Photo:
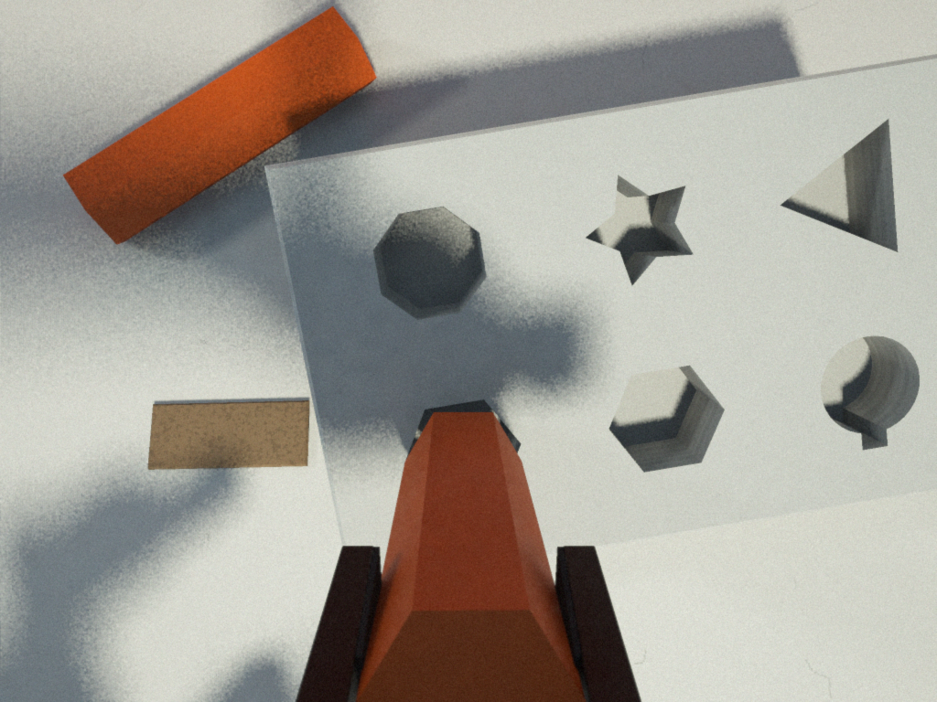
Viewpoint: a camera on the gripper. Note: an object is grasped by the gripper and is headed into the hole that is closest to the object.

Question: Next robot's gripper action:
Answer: Roll the object 9.3° counterclockwise, as seen from its rear end. Then slide it straight in.
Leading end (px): (463, 461)
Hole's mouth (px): (462, 453)
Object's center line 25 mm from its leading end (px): (464, 494)
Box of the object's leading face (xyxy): [408, 412, 518, 509]
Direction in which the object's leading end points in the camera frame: [-0.02, -0.17, 0.99]
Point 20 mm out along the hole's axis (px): (464, 477)
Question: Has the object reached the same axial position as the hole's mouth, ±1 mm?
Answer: No
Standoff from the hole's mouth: 7 mm
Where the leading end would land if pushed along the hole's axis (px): (462, 453)
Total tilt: 0.9°
